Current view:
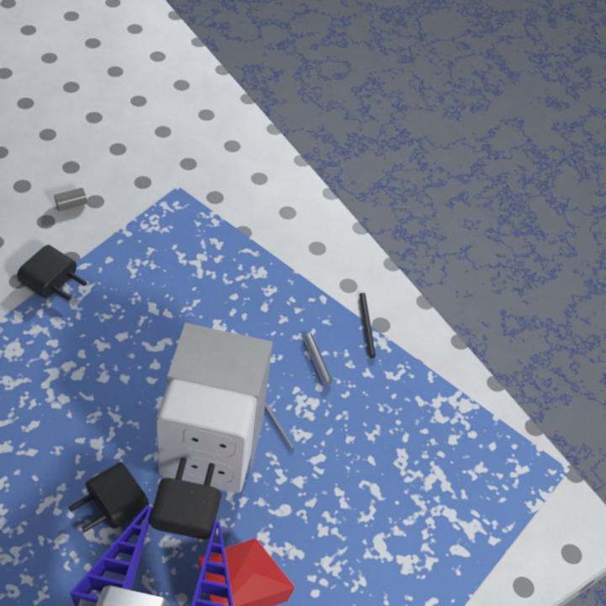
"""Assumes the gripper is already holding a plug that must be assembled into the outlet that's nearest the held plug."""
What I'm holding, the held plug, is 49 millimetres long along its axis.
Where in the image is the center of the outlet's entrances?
(208, 442)
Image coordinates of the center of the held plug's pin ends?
(198, 461)
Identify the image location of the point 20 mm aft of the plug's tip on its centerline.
(190, 488)
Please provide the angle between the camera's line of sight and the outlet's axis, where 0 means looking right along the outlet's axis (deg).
62.3
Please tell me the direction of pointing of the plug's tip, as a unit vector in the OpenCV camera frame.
[0.18, -0.81, 0.55]
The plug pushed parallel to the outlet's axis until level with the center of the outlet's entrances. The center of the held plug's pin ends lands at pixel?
(203, 443)
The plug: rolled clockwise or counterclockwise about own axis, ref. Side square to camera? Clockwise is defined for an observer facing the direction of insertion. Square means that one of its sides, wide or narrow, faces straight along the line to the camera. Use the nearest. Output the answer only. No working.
Counterclockwise
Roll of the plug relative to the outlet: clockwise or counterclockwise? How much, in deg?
0.0 deg
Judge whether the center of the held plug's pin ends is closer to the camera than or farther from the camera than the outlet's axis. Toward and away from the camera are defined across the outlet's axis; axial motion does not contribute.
Farther
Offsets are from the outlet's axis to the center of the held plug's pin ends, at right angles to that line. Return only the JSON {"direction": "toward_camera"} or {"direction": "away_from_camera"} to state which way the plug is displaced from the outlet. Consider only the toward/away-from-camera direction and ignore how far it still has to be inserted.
{"direction": "away_from_camera"}
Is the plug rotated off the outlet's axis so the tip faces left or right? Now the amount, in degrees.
1.5 deg left
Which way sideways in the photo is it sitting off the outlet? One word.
left
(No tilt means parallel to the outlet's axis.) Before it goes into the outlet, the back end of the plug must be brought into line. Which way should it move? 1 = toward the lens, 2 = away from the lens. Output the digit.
1
